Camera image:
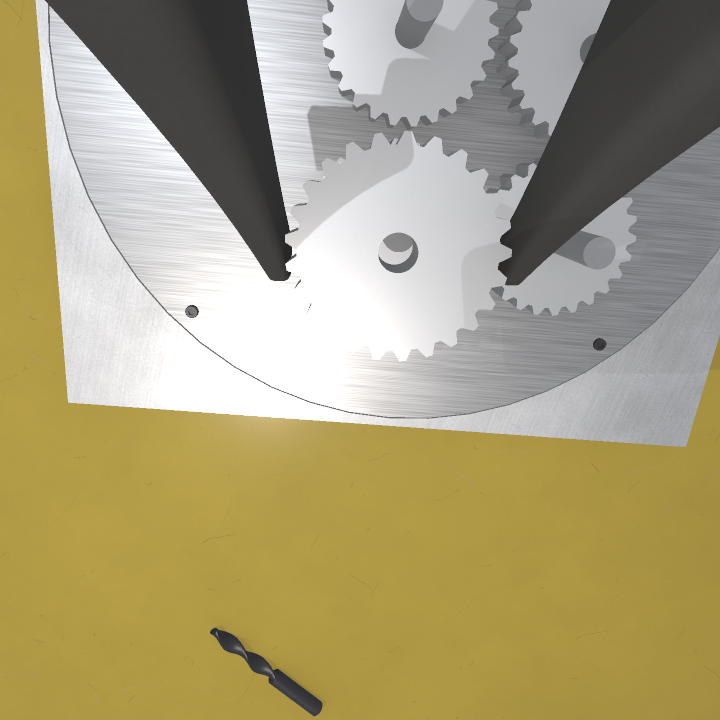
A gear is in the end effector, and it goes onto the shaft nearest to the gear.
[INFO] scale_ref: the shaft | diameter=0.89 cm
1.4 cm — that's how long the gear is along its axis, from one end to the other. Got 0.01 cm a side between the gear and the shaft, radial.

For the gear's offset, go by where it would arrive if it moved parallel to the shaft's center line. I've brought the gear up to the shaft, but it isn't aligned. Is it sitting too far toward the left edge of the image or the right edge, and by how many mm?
The left edge, 2.1 mm
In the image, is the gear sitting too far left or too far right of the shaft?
Left
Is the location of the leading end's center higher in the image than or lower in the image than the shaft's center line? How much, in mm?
1.4 mm lower
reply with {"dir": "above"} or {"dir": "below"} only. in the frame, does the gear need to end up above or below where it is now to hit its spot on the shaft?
{"dir": "above"}
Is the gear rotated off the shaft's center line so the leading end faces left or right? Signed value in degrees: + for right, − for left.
+1.2
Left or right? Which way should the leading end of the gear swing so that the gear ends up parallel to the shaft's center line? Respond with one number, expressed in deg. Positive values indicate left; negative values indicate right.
+1.2
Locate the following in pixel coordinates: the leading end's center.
(394, 246)
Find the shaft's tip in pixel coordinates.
(399, 235)
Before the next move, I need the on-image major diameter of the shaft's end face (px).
34
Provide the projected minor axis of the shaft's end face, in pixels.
33
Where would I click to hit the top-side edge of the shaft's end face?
(399, 218)
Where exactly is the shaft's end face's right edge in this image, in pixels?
(415, 235)
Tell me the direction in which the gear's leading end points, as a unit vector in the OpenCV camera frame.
[0.00, -0.30, 0.95]
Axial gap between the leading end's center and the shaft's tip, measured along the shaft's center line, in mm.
Can't tell exactly from nearly end-on: about 0 to 16 mm. A side view would settle it.
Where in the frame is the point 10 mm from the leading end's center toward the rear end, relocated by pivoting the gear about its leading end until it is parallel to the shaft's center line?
(397, 251)
